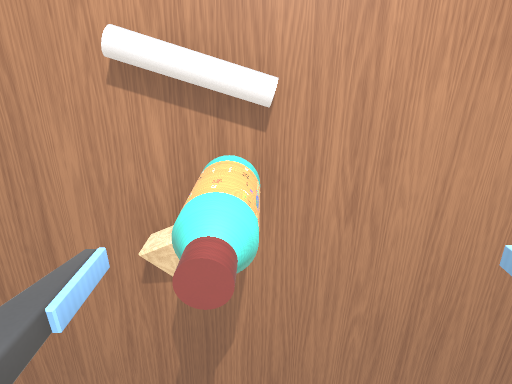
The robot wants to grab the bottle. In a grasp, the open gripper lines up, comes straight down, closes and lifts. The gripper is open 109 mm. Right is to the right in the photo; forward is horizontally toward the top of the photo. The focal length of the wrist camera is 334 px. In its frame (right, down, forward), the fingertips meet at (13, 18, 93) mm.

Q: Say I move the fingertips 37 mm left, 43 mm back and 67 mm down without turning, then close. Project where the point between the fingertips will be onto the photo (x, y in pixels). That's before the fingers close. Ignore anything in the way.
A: (211, 255)

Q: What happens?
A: It's held firmly, and lifts cleanly.

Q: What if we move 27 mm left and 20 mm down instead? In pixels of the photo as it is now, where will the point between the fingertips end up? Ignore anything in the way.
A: (214, 221)

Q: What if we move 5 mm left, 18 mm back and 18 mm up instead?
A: (285, 355)
